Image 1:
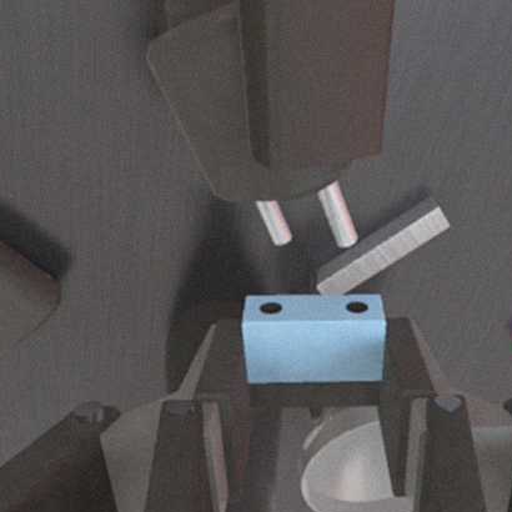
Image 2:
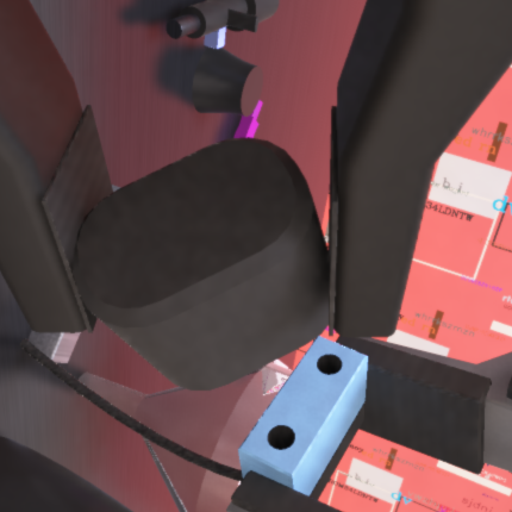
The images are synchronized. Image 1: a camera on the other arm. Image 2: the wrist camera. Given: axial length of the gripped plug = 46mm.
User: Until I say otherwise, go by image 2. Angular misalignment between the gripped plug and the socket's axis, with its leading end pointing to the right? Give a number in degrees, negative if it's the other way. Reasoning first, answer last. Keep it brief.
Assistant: Leading end at [264, 343]
30 mm back along its center line: [219, 273]
If it were straight, that would be at [252, 222]
The difference has a component of 33.9 px to the left
At about 6.52 px/mm, that's 33.9 / 6.52 = 5.2 mm
Its tail end leans asin(5.2 / 30) = 10° that way, so its leading end points to the right
Answer: 10

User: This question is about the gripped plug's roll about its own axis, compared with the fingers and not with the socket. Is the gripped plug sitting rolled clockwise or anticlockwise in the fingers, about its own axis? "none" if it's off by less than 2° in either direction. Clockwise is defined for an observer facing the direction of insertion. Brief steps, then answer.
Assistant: Across its leading end, its midline runs from [208, 371] to [319, 315]
Square in the fingers, that would run from [204, 345] to [325, 340]
So it's rolled about 26° anticlockwise
Answer: Anticlockwise

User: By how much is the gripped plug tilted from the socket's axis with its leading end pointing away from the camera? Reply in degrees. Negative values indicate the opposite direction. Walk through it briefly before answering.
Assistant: Leading end at [264, 343]
30 mm back along its center line: [219, 273]
If it were straight, that would be at [252, 222]
The difference has a component of 39.5 px nearer to the camera
At about 4.43 px/mm, that's 39.5 / 4.43 = 8.9 mm
Its tail end leans asin(8.9 / 30) = 17° that way, so its leading end points further from the camera
Answer: 17

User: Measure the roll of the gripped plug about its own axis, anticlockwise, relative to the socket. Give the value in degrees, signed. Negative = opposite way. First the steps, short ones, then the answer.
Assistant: Across its leading end, its midline runs from [208, 371] to [319, 315]
Matched to the socket, that would run from [233, 398] to [292, 291]
So it's rolled about 37° clockwise
Answer: -37

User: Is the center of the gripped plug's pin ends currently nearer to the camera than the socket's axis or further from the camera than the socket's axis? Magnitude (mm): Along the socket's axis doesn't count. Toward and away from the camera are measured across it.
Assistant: Further, 5.3 mm

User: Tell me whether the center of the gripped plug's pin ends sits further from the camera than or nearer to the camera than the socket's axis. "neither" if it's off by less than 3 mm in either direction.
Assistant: Further
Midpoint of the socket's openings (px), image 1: [314, 307]
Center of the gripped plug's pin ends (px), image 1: [314, 242]
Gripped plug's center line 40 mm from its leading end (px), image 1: [235, 50]
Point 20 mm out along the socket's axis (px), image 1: [312, 221]
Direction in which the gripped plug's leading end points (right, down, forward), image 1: [0.32, 0.72, 0.61]
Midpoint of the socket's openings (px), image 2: [306, 399]
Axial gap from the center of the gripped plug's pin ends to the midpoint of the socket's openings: 11.4 mm
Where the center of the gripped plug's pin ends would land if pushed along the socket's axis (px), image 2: [267, 379]
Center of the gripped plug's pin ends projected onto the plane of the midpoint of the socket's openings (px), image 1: [315, 287]

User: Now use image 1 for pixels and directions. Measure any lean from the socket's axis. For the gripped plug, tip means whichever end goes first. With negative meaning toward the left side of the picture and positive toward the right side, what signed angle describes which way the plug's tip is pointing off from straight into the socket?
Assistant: +20°

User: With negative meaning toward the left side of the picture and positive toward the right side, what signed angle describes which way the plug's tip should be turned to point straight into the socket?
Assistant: -20°

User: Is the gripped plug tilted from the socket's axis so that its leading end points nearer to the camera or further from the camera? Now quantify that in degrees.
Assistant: Further, 1°

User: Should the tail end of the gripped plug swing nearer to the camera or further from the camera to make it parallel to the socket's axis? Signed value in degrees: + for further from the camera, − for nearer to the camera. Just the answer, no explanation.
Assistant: 1
